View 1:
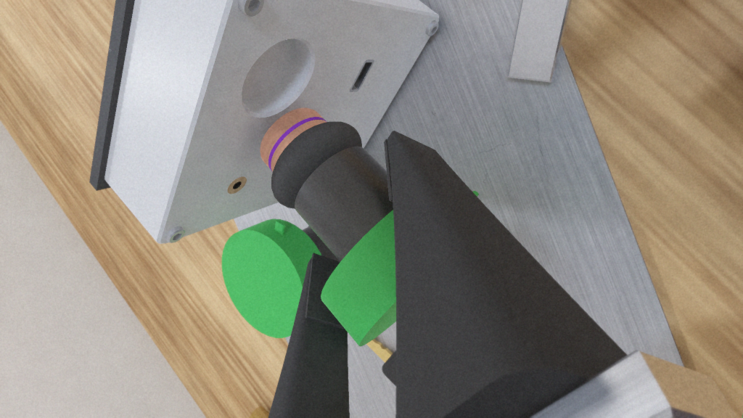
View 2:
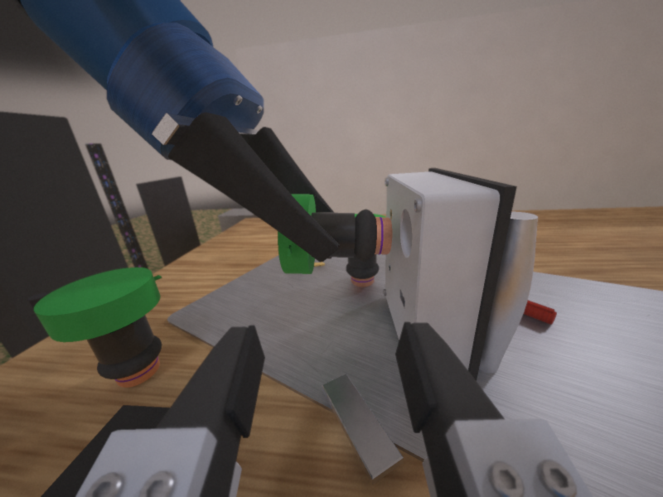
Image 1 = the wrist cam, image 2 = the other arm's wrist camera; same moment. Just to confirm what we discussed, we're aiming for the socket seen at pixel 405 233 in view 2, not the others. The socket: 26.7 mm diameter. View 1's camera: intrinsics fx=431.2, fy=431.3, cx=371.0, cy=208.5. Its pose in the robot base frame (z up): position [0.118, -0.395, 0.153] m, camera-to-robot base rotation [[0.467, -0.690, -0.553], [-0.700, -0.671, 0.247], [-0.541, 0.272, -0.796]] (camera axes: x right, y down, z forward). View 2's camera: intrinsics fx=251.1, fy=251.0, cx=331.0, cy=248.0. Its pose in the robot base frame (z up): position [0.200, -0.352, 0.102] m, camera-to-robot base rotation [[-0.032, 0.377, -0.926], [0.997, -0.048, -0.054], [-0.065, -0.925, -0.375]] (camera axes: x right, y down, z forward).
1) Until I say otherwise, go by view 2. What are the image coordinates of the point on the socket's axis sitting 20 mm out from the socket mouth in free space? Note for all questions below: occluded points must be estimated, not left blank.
(371, 235)

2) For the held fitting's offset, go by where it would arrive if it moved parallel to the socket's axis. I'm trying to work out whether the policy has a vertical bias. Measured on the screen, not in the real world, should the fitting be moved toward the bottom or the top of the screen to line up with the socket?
Top

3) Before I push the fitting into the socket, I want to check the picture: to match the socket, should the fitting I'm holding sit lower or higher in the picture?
higher

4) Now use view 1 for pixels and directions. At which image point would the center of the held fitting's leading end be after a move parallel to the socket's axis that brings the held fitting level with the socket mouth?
(277, 124)

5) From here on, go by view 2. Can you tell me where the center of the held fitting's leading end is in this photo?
(388, 236)

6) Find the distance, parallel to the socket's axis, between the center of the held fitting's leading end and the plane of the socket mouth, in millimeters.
6.4 mm

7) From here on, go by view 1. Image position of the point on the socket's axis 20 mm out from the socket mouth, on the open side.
(323, 120)

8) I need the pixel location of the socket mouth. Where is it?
(280, 80)

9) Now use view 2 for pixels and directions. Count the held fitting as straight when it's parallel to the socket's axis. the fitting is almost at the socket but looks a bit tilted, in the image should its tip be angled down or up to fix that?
its tip should be angled up.

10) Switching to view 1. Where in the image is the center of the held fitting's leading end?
(289, 135)

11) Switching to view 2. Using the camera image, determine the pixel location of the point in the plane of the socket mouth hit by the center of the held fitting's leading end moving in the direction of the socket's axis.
(398, 235)

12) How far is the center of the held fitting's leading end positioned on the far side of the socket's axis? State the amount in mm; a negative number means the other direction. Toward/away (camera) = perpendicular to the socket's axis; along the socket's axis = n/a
+19.6

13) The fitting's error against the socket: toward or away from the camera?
Away

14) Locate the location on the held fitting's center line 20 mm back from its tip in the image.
(358, 235)

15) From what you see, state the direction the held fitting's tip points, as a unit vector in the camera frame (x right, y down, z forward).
[1.00, 0.02, -0.04]

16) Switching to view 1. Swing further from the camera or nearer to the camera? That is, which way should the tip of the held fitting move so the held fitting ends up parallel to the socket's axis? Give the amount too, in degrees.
3° nearer

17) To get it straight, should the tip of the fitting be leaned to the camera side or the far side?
Lean it 3° to the camera side.

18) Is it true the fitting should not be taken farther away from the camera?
Yes

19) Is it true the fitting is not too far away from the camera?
No
